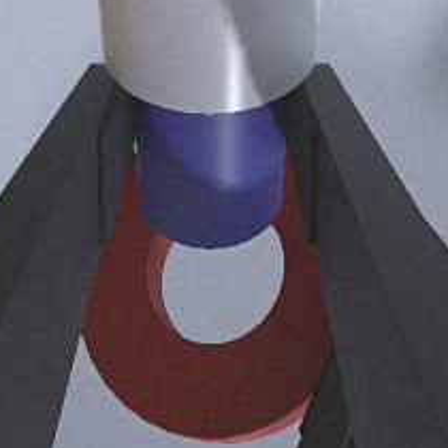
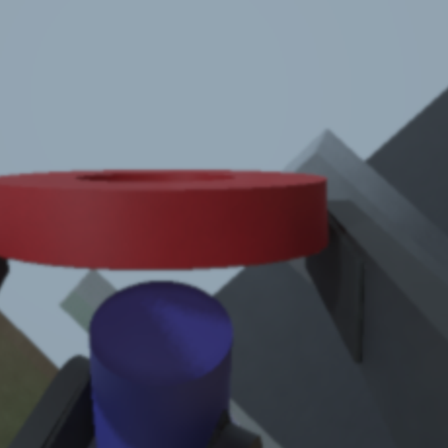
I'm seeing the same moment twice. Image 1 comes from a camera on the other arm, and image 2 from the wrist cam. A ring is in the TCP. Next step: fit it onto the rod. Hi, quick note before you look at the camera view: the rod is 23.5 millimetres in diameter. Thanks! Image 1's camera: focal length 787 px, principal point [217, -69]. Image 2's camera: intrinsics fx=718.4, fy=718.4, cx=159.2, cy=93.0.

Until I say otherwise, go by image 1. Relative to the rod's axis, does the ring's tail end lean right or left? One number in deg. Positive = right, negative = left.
13.8

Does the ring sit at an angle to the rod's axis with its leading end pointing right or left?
left

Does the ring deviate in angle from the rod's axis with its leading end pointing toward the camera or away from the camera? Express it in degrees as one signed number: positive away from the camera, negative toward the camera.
-25.8

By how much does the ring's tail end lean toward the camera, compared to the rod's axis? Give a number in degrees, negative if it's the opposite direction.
-25.8
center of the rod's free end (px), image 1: [210, 190]
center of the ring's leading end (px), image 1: [213, 265]
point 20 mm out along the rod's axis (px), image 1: [211, 274]
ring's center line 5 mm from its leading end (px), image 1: [220, 272]
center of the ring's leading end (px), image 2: [155, 239]
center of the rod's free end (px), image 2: [160, 328]
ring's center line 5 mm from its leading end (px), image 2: [155, 206]
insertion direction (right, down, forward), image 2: [0.01, 0.90, 0.43]
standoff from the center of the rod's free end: 17.6 mm
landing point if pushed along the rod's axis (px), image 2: [157, 327]
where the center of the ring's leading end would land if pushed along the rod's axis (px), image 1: [213, 191]

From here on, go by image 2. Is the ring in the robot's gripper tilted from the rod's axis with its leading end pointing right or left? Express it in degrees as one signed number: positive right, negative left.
-0.9

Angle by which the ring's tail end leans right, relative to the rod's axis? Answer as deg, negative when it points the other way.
0.9
